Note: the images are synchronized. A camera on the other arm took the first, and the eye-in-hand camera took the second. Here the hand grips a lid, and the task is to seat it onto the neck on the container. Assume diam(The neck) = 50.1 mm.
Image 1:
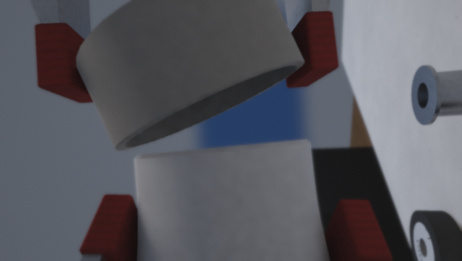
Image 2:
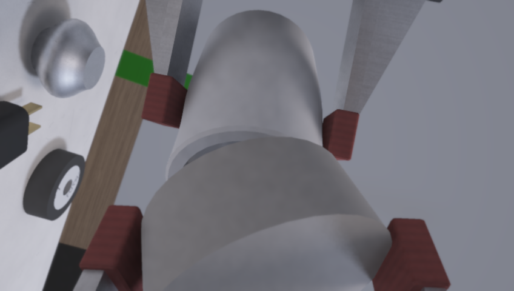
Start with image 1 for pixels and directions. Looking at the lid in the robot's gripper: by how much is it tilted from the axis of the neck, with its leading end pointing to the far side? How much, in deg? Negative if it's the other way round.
2
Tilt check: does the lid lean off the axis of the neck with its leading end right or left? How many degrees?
right, 20°
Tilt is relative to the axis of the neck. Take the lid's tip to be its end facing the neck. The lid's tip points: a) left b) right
b
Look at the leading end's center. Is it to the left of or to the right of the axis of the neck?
left
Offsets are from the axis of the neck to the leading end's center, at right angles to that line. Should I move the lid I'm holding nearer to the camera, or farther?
I should move it farther.
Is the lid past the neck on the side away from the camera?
No
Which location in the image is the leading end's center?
(212, 109)
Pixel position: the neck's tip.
(222, 147)
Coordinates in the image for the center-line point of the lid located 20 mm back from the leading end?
(183, 46)
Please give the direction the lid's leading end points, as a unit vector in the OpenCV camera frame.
[0.43, 0.90, 0.00]
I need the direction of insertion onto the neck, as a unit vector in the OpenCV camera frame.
[0.09, 0.99, -0.06]
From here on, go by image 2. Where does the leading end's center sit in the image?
(250, 216)
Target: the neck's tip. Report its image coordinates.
(245, 190)
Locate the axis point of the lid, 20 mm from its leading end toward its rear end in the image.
(274, 286)
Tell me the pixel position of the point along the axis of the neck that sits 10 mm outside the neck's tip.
(243, 218)
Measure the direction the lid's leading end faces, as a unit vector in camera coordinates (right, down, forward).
[-0.30, -0.63, 0.72]
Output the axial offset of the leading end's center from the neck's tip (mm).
11.2 mm
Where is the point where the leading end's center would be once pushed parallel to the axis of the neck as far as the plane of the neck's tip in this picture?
(252, 185)
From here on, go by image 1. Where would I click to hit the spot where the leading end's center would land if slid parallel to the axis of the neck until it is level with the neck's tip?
(216, 147)
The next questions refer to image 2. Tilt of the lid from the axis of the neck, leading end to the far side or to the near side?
far side
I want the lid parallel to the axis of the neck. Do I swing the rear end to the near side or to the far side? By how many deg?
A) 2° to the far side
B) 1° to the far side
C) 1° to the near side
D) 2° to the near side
A
